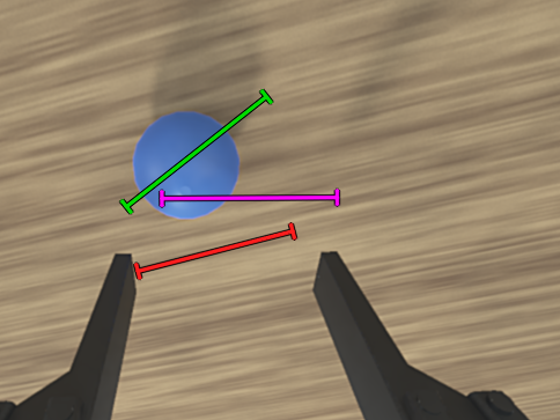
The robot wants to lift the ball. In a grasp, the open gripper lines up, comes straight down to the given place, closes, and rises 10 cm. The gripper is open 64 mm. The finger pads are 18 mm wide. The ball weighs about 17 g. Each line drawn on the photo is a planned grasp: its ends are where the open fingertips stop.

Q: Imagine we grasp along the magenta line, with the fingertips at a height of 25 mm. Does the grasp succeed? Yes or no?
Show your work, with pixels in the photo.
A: Open fingertips: [161, 198] and [337, 197]
Way in: a finger hits the ball at [157, 191].
Answer: No
